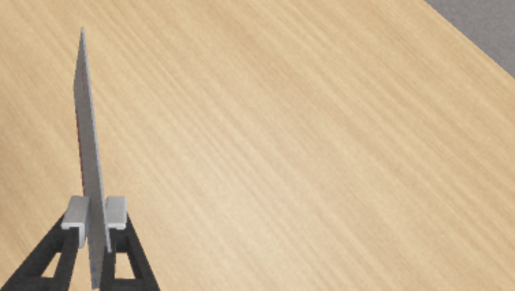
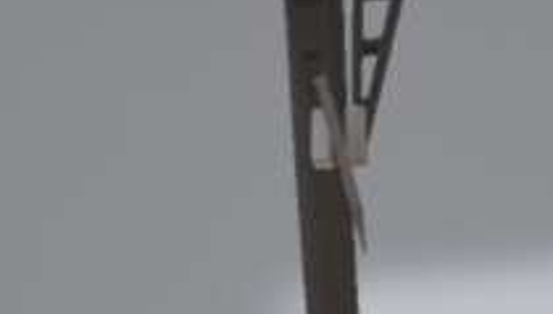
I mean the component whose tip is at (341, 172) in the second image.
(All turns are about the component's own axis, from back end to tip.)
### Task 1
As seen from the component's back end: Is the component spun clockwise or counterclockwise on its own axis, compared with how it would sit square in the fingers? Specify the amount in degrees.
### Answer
clockwise, 11°
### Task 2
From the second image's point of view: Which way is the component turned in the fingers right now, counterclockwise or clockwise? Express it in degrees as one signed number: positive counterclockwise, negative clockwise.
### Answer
11
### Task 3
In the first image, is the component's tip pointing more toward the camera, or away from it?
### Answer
away
